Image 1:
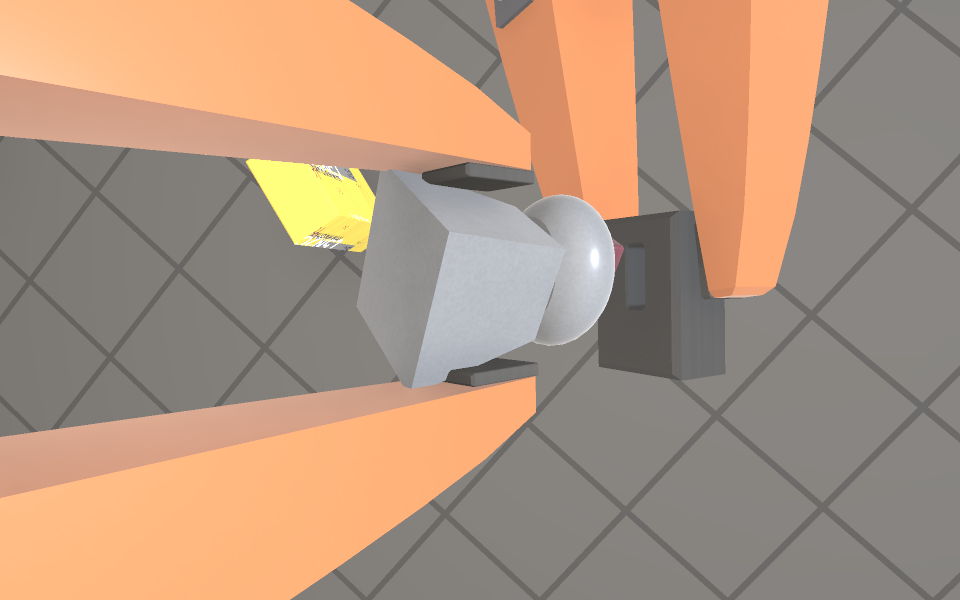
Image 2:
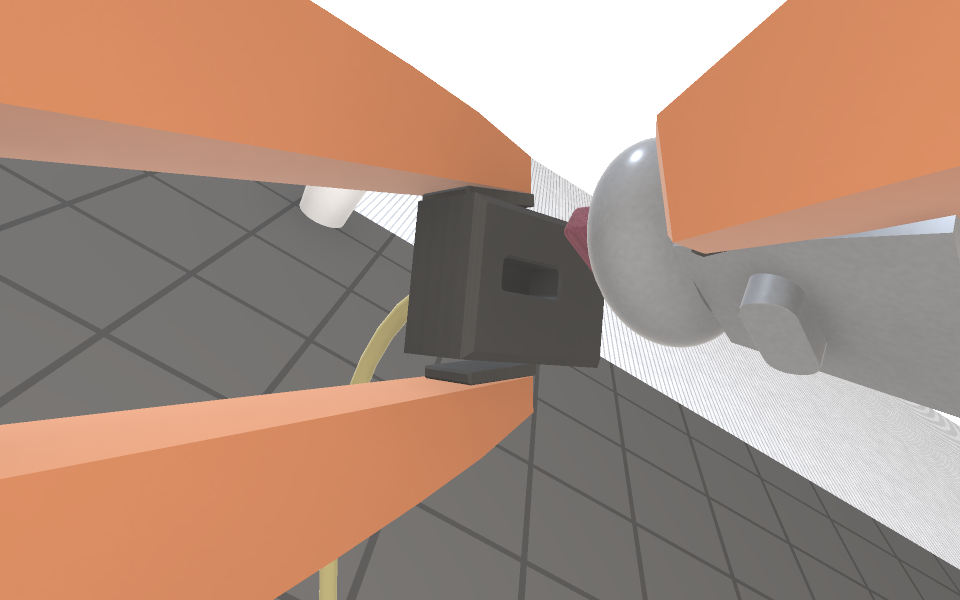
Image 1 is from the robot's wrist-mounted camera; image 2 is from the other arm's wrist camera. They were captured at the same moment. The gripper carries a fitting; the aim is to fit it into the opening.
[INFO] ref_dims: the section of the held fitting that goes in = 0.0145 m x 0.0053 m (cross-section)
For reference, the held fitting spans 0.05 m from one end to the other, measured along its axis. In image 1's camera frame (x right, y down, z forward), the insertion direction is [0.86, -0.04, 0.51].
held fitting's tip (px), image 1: (606, 270)
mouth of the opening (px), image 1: (634, 276)
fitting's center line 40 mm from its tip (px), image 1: (443, 273)
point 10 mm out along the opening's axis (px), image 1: (602, 277)
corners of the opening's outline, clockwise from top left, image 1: (625, 245), (643, 244), (644, 308), (626, 307)
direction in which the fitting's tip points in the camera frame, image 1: [0.86, -0.04, 0.51]
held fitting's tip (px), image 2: (590, 249)
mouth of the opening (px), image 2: (533, 279)
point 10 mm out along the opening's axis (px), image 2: (580, 278)
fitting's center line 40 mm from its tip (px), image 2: (883, 233)
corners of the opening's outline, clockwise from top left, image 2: (505, 256), (561, 269), (558, 300), (502, 290)
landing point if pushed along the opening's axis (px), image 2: (529, 252)
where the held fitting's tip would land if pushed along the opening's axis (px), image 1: (648, 269)
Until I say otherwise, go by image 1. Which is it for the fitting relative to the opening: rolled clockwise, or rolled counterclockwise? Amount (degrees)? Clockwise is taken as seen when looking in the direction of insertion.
clockwise, 31°
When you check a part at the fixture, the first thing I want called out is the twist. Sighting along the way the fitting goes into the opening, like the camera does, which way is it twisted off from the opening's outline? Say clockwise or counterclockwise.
clockwise
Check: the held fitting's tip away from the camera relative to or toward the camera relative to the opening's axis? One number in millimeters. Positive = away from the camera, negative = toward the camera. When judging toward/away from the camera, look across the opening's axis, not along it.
-4
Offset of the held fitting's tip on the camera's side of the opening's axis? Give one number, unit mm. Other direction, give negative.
4
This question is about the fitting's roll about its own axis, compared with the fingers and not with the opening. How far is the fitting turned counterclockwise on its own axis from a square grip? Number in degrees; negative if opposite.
-31
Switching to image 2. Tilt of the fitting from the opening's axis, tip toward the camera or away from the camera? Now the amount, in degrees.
0°
